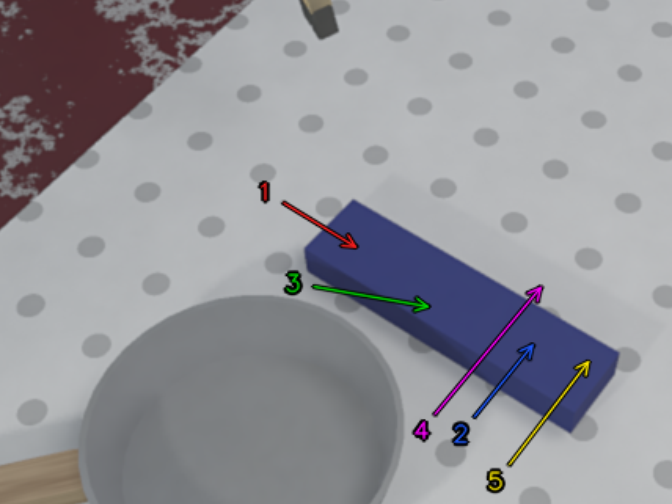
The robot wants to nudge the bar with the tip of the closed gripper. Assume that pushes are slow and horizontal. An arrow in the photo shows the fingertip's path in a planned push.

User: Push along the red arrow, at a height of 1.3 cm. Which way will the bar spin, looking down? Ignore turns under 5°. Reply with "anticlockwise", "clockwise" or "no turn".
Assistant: no turn
